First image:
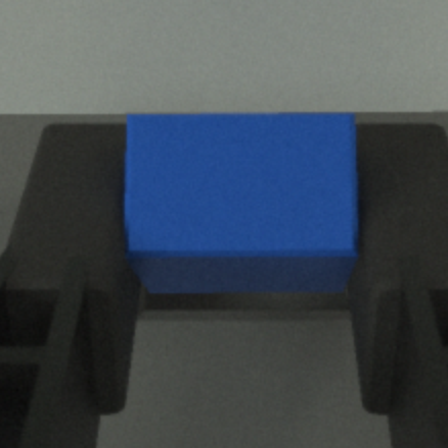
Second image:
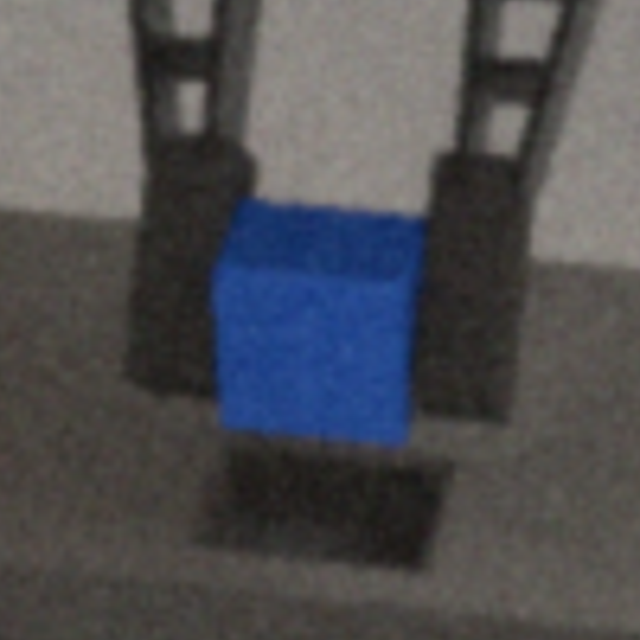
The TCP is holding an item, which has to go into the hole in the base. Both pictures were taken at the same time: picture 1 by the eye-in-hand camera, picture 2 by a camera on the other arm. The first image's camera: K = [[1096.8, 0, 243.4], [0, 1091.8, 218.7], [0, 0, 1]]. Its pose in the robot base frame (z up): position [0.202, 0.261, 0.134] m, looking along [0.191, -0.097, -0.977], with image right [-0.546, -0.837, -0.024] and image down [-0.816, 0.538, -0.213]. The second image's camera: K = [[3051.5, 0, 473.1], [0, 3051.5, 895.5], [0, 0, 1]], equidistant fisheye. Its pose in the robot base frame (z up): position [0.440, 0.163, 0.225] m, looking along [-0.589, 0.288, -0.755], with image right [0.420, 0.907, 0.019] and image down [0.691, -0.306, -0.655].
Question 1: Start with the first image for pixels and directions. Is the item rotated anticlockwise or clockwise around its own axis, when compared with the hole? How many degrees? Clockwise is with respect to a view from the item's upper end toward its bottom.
0.0°
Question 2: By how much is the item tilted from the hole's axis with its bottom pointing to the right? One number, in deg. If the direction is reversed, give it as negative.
0.0
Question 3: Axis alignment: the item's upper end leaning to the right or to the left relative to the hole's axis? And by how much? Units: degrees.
0.0°
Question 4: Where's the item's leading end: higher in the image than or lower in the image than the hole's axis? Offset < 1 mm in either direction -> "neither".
lower
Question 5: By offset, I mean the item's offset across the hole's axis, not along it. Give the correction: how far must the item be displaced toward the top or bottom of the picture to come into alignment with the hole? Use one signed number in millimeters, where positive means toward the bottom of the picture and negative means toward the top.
-2.0 mm
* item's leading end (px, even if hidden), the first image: (246, 233)
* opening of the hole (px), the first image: (248, 237)
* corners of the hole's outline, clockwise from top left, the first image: (146, 167), (350, 166), (353, 308), (143, 309)
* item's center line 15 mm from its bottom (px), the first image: (242, 198)
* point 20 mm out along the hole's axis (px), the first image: (243, 193)
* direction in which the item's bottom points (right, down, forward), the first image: [0.02, 0.21, 0.98]
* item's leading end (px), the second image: (324, 401)
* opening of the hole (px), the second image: (323, 500)
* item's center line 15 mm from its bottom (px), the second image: (322, 283)
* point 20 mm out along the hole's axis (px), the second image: (320, 348)
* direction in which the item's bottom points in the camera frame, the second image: [-0.02, 0.66, 0.75]
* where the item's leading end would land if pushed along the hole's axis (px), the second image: (326, 488)
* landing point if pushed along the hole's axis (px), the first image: (248, 254)
